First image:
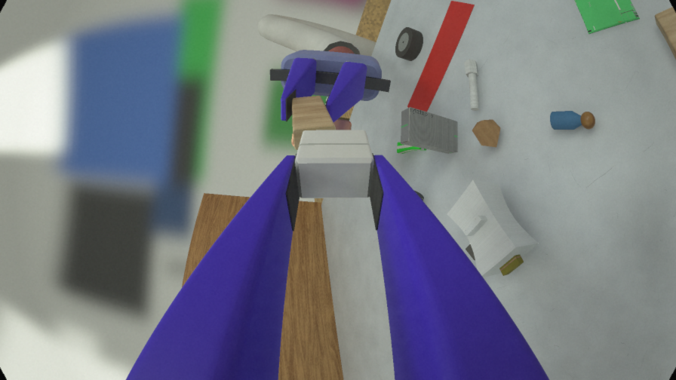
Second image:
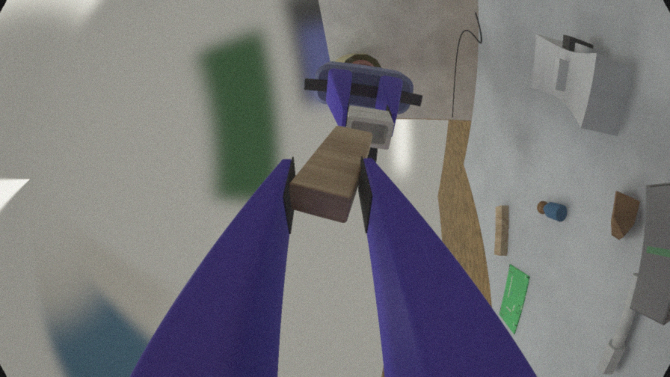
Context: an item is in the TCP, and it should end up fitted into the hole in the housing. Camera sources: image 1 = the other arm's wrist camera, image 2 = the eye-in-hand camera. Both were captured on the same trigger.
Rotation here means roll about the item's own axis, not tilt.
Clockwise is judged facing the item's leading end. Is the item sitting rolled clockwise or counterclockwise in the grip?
Counterclockwise
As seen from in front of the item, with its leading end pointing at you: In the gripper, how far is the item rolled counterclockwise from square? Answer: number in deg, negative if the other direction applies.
6
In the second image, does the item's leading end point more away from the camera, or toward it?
Away
